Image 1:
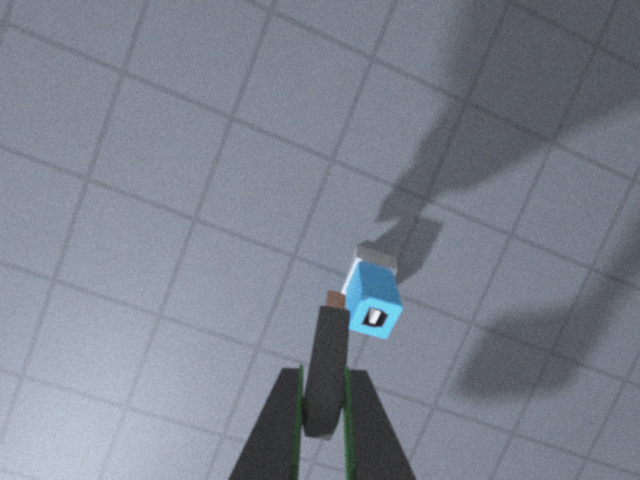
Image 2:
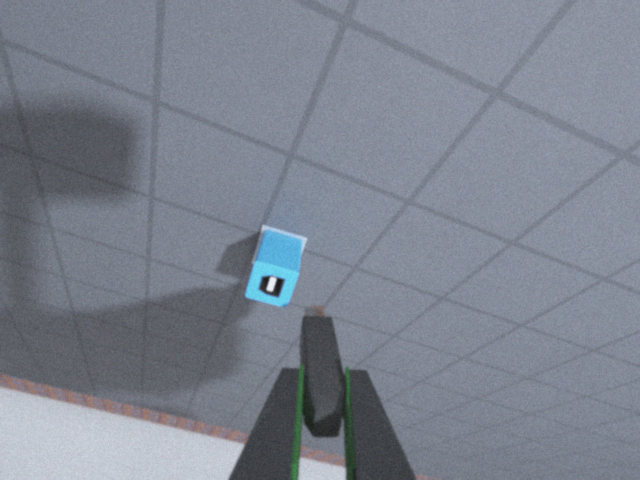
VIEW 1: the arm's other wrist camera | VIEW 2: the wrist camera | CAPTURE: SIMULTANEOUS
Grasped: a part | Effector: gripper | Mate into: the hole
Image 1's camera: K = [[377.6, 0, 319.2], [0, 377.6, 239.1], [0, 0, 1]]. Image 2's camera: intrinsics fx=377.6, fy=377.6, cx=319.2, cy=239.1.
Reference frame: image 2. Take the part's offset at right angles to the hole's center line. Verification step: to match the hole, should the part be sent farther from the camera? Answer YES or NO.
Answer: NO
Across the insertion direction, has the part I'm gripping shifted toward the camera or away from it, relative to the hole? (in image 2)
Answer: It has shifted away from the camera.
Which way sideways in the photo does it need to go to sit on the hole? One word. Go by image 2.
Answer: left
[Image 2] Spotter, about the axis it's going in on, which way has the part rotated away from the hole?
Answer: Counterclockwise
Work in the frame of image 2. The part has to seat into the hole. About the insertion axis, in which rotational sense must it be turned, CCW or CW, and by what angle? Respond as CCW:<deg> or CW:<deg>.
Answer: CW:11
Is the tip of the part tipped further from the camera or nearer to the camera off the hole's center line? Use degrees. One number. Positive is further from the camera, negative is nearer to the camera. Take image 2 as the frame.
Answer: 7
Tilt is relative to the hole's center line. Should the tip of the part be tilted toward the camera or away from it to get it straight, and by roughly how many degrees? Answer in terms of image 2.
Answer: Toward the camera, 7°
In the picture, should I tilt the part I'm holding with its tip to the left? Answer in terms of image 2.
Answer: No
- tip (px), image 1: (335, 298)
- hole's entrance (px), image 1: (375, 318)
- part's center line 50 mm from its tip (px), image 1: (320, 417)
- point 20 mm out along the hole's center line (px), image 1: (381, 353)
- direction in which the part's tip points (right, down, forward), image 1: [0.12, -0.55, 0.83]
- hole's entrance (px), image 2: (271, 285)
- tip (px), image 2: (313, 313)
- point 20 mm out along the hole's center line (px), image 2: (263, 319)
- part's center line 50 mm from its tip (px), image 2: (326, 414)
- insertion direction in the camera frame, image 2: [0.02, -0.48, 0.88]
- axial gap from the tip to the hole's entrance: 2.4 mm
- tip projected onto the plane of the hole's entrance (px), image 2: (313, 309)
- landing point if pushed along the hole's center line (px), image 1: (335, 294)
